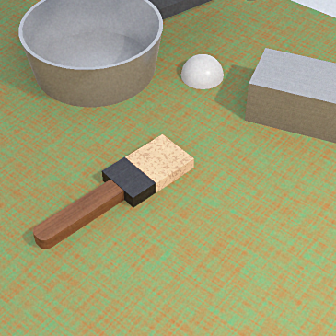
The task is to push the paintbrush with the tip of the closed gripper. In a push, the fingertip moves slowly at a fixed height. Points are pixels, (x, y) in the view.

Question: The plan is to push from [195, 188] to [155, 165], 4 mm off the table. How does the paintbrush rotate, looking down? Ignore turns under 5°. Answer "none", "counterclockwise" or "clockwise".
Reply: counterclockwise
